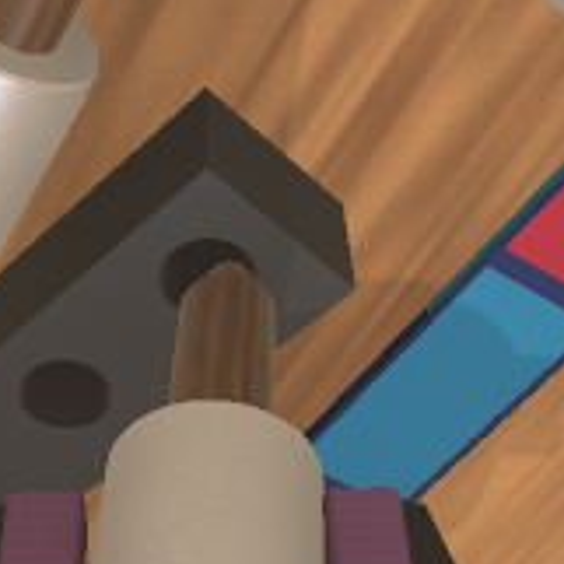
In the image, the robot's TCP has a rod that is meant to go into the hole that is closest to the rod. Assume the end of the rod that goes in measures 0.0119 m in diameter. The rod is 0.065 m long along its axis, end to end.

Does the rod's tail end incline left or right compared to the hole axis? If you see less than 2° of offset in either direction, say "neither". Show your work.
Leading end at [230, 276]
30 mm back along its center line: [217, 442]
If it were straight, that would be at [236, 442]
The difference has a component of 19.1 px left
At about 9.01 px/mm, that's 19.1 / 9.01 = 2.1 mm
Its tail end leans asin(2.1 / 30) = 4° that way, so its leading end points right
So: Left
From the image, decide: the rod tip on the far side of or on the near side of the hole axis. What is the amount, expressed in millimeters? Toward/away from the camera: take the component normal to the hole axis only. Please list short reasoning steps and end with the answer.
Leading end at [230, 276], hole at [208, 278]
Gap along the axis ≈ 0.3 mm
Pushed straight in, it lands at [230, 274]
Its miss has a component of 3.0 px to the near side
Scale that way ≈ 6.16 px/mm
Offset = 3.0 / 6.16 = 0.5 mm
So: 0.5 mm to the near side
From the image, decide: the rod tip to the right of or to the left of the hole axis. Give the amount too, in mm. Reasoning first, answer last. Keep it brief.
Leading end at [230, 276], hole at [208, 278]
Gap along the axis ≈ 0.3 mm
Pushed straight in, it lands at [230, 274]
Its miss has a component of 21.7 px right
Scale that way ≈ 7.81 px/mm
Offset = 21.7 / 7.81 = 2.8 mm
So: 2.8 mm right
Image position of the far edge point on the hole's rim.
[210, 316]
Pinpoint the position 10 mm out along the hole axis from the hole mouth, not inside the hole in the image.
[209, 328]
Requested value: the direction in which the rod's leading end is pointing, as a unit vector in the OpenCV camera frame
[0.05, -0.64, 0.76]
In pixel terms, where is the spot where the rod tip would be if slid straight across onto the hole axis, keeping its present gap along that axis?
[208, 279]
